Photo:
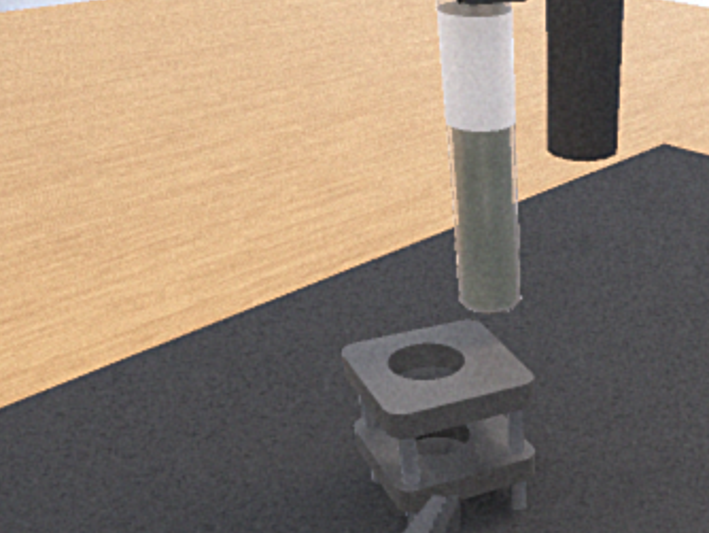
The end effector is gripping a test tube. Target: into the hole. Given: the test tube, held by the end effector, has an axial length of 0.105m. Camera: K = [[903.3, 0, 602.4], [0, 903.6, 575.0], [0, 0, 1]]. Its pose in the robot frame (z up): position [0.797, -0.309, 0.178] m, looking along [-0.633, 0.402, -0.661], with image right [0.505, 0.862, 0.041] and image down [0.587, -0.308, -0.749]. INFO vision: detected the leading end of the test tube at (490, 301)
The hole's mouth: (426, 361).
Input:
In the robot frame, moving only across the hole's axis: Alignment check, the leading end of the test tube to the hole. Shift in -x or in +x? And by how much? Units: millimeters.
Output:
+x, 10 mm
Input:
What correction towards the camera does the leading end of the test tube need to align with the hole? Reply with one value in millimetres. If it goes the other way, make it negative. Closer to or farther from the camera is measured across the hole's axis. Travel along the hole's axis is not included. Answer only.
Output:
+19
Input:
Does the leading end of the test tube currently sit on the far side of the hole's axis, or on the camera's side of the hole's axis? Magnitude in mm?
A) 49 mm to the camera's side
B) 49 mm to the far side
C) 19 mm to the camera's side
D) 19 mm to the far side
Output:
D
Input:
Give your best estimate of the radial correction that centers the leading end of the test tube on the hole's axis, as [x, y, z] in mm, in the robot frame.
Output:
[10.5, -26.0, 0.0]
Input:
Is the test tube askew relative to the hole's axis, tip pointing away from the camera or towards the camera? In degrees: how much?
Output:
Away, 1°
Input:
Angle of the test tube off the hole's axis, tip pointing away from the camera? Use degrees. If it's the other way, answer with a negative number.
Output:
+1
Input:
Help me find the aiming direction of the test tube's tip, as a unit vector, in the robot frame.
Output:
[-0.02, 0.02, -1.00]
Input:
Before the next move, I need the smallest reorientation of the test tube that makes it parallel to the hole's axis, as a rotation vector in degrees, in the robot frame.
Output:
[-1, -1, 0]
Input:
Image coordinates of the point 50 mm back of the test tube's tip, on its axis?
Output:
(481, 127)
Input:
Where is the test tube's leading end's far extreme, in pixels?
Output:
(488, 289)
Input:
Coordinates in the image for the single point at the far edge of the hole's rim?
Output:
(426, 343)
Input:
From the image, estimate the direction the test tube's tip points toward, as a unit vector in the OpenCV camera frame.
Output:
[-0.03, 0.73, 0.68]
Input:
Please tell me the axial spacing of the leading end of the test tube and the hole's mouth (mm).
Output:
9 mm
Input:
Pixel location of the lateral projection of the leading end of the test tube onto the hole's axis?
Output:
(423, 332)
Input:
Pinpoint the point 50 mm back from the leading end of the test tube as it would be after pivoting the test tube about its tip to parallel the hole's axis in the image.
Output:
(482, 126)
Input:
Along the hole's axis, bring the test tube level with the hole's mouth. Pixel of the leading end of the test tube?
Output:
(491, 329)
